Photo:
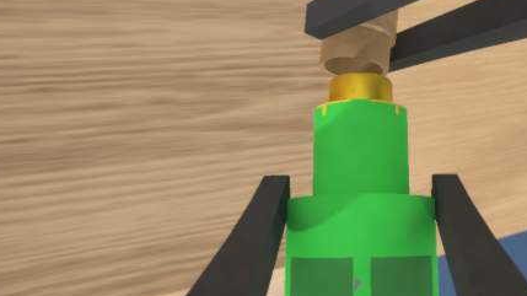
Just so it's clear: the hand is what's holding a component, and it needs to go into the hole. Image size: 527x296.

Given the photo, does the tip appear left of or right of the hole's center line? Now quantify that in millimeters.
2.8 mm right
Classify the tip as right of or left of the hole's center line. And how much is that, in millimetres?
2.8 mm right
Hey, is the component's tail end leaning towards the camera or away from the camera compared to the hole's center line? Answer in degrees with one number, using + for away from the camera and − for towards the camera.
0.5
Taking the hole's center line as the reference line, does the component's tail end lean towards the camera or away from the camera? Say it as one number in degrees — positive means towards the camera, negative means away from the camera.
-0.5
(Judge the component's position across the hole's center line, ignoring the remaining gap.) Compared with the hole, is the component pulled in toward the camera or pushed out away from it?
Pulled in
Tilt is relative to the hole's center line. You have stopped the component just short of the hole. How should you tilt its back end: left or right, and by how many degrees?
Left, 6.4°
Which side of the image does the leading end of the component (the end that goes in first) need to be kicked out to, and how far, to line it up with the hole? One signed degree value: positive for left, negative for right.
-6.4°
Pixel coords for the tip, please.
(360, 82)
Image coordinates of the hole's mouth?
(353, 68)
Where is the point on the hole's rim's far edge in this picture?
(352, 78)
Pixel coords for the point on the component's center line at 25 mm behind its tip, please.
(361, 162)
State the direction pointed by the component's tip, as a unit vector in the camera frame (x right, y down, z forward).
[-0.01, -0.97, 0.24]
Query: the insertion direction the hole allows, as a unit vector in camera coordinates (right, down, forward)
[0.10, -0.96, 0.25]
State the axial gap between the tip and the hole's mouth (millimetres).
9.5
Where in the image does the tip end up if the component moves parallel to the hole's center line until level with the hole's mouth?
(363, 53)
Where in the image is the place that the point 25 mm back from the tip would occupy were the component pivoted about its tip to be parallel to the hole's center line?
(351, 162)
